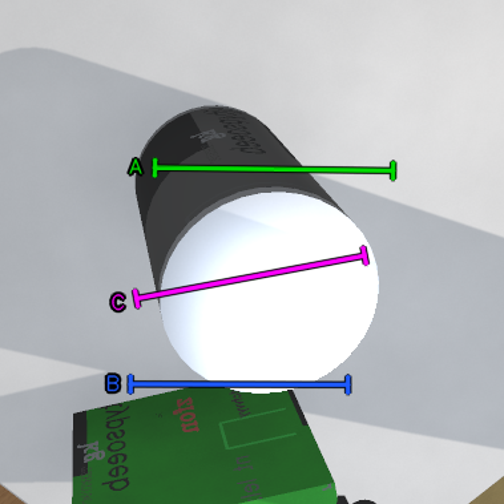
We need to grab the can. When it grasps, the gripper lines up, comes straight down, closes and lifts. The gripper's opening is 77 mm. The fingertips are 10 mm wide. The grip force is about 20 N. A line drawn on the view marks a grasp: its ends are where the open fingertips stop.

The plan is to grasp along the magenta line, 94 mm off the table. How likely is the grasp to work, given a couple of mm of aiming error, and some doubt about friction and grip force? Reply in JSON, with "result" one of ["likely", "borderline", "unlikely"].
{"result": "likely"}
